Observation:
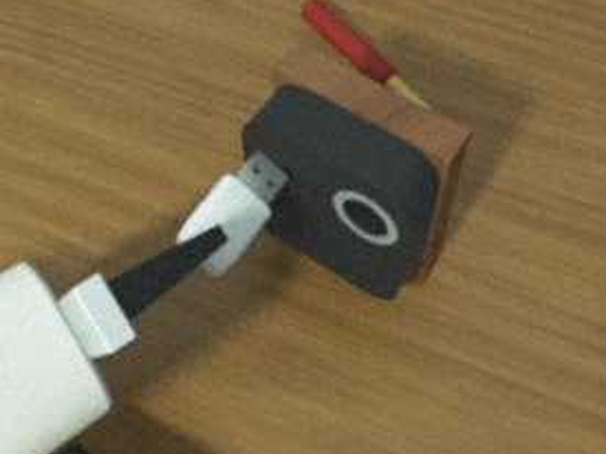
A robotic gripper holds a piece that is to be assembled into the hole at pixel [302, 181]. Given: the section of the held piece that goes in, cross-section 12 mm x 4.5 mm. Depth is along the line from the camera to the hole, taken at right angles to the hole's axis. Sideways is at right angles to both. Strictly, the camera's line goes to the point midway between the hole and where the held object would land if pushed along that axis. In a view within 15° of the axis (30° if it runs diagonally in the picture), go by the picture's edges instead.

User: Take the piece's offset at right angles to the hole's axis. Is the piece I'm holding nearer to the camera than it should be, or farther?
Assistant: It's farther than it should be.
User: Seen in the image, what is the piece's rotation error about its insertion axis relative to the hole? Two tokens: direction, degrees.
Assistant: clockwise 29
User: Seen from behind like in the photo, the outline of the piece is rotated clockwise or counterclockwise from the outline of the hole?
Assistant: clockwise
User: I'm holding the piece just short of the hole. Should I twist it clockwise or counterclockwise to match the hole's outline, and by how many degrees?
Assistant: Counterclockwise, 29 degrees.
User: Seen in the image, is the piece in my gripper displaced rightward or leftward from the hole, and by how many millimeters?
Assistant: Leftward, 10 mm
